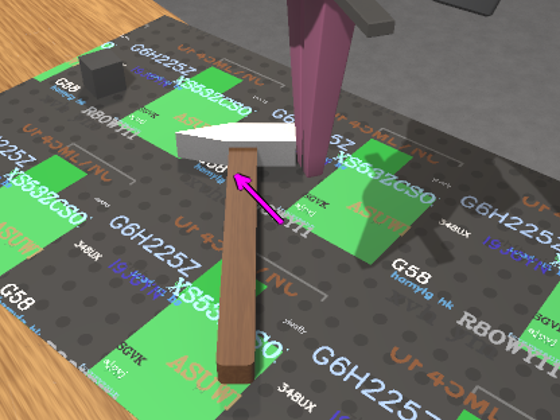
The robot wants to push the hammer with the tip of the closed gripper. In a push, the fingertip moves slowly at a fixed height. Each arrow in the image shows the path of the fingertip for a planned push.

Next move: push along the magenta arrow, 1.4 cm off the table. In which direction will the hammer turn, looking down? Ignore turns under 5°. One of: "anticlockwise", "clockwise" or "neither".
clockwise
